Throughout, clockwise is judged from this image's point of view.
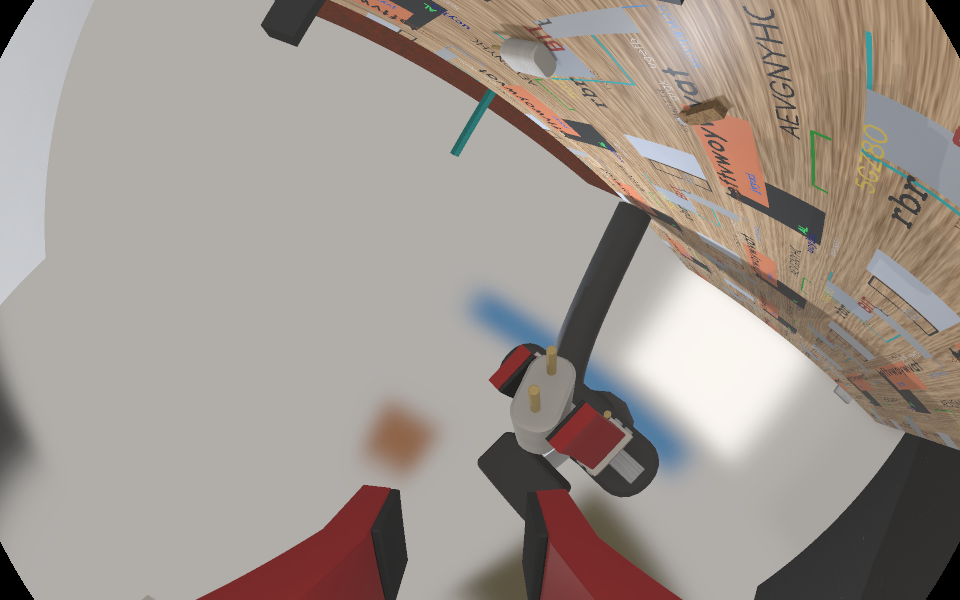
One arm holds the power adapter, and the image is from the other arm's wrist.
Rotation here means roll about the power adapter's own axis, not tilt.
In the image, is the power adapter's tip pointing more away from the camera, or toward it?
toward
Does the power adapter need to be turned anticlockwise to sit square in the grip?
no
